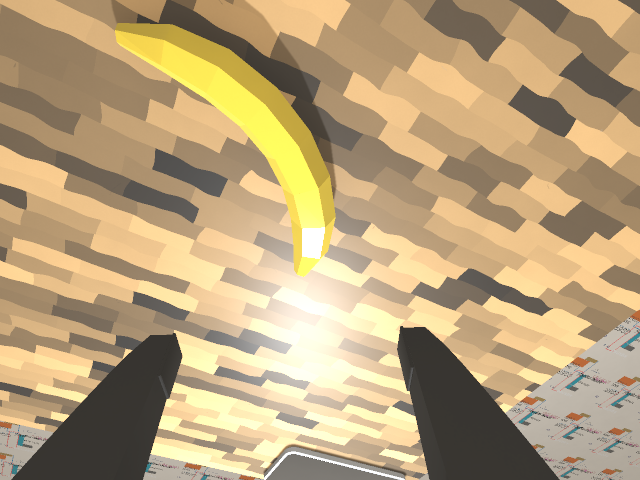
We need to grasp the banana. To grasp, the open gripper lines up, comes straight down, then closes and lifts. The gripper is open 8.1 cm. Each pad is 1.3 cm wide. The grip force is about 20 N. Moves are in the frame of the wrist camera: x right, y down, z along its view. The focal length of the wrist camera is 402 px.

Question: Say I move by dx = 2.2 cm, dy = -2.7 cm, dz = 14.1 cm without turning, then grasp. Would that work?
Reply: Yes.

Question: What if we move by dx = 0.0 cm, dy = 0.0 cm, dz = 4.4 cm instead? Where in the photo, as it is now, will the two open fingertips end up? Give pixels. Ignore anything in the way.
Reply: [211, 320] and [380, 315]

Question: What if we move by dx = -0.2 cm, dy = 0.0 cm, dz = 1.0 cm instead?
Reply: [184, 338] and [389, 331]

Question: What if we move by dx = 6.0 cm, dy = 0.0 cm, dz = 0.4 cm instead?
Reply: [342, 342] and [554, 335]

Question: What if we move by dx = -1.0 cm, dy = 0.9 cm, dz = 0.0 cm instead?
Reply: [153, 369] and [372, 362]

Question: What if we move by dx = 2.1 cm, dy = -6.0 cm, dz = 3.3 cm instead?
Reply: [252, 193] and [430, 188]

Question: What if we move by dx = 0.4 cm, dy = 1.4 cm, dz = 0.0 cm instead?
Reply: [191, 383] and [410, 376]

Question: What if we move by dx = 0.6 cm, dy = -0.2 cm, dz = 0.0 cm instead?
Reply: [196, 338] and [414, 331]
